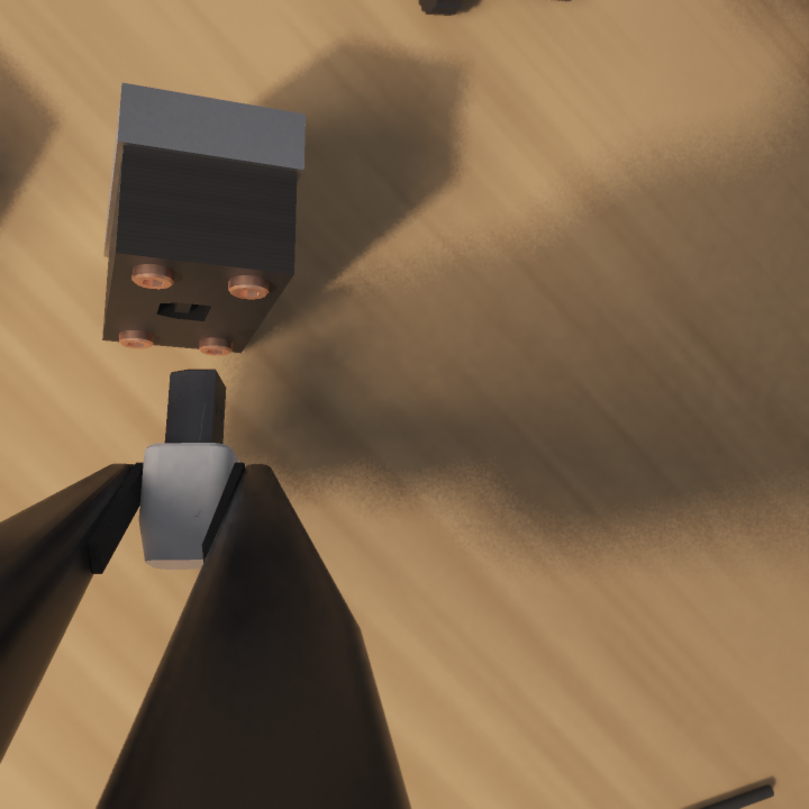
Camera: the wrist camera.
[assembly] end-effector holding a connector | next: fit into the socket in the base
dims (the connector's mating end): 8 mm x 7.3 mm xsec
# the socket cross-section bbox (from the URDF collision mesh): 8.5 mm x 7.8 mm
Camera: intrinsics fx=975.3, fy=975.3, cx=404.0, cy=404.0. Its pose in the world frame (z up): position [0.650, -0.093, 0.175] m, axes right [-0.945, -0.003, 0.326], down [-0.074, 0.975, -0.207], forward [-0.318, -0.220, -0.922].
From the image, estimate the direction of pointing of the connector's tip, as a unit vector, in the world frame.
[-0.03, -0.99, -0.10]

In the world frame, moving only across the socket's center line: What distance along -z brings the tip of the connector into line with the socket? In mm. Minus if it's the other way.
3.2

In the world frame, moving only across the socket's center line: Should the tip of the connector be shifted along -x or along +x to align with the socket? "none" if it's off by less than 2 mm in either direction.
+x

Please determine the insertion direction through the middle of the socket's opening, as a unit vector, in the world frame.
[0.00, -1.00, 0.00]

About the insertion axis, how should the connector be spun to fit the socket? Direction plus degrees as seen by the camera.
CW 20.1°

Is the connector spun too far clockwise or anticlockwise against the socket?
anticlockwise

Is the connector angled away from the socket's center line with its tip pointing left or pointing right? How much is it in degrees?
0.9 degrees right

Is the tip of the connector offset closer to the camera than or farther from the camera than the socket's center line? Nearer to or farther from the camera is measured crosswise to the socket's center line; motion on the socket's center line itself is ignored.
Closer

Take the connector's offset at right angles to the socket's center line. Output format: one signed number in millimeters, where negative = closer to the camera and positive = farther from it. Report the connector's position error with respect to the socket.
-2.9

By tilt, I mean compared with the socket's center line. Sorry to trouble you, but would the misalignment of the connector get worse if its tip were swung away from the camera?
Yes

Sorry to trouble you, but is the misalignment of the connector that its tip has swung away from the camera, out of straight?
Yes
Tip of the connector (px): (198, 377)
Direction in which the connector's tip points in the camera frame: [0.00, -0.95, 0.32]
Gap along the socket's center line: 11.5 mm
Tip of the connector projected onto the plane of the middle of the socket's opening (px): (201, 307)
